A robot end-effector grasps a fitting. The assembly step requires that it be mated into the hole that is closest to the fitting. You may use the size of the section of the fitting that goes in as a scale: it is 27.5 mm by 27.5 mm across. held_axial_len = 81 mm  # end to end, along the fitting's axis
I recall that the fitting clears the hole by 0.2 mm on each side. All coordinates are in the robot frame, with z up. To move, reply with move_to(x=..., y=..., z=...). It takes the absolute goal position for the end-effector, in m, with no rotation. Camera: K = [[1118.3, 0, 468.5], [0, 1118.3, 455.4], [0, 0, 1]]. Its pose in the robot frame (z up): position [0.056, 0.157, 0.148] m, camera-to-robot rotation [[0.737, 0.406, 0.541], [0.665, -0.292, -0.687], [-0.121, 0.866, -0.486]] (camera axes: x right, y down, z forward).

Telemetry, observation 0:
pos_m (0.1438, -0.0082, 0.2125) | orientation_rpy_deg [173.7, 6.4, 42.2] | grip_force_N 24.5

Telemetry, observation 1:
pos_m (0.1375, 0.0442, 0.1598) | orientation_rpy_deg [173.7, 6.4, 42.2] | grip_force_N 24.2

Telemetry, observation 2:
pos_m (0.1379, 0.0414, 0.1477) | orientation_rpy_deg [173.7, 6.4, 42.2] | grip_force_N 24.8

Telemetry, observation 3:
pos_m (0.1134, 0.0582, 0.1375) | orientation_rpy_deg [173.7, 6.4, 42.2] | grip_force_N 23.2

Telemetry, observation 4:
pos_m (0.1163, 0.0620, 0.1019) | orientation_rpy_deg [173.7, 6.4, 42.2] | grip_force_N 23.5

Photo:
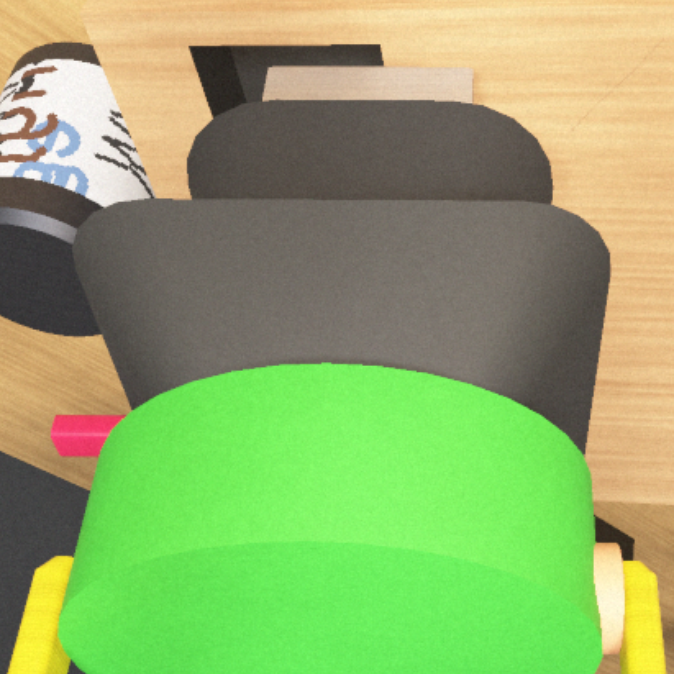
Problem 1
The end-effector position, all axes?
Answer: (0.1163, 0.0620, 0.1019)
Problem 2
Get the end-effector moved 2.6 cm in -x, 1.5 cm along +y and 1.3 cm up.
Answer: move_to(x=0.0903, y=0.0770, z=0.1149)
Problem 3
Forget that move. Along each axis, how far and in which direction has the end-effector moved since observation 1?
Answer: (-0.0212, 0.0178, -0.0579)
